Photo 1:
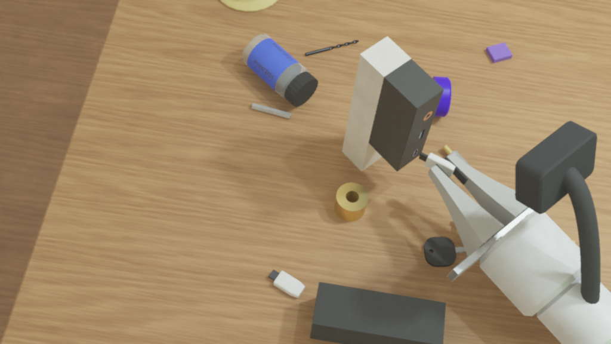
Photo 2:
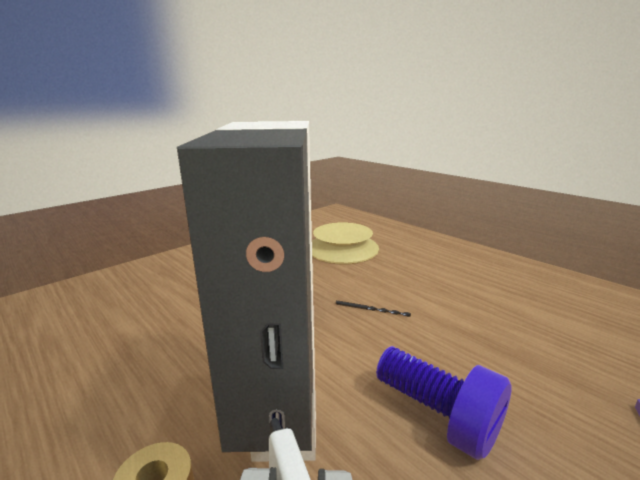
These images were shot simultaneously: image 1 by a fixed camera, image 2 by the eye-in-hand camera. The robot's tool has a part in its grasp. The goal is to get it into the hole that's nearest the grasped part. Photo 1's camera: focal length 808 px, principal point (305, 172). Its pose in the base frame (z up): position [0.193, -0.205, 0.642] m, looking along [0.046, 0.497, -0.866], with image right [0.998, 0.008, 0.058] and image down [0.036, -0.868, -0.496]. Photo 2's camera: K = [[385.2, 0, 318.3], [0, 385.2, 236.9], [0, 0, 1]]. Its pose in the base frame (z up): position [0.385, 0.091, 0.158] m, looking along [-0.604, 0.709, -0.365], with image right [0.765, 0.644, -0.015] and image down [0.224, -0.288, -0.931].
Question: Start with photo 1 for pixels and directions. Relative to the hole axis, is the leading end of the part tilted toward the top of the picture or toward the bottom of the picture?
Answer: down
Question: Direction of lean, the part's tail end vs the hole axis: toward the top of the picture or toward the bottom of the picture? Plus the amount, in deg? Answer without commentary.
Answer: up, 17.9 degrees
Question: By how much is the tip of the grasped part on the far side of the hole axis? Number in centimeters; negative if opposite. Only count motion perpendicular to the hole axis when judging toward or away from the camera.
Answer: -0.29
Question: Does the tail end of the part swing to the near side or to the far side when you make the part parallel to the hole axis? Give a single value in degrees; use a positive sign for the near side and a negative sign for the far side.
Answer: 9.4
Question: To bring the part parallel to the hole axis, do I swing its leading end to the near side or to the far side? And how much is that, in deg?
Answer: far side, 9.4 degrees
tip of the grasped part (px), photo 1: (419, 155)
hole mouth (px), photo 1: (415, 152)
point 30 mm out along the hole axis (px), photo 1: (440, 177)
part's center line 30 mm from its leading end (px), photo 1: (452, 171)
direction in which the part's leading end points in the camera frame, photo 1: [-0.86, -0.45, 0.22]
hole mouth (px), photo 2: (277, 422)
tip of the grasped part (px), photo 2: (274, 428)
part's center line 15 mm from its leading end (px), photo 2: (288, 473)
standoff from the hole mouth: 0.51 cm
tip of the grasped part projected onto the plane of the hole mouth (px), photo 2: (275, 414)
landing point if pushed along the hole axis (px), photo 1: (415, 151)
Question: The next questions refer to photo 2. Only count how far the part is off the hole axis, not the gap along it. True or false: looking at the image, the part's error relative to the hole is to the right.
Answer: False
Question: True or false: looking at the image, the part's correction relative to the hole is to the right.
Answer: True
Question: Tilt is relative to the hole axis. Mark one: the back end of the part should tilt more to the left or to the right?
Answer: left
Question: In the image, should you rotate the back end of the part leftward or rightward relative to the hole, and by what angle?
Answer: Leftward, 19.7°
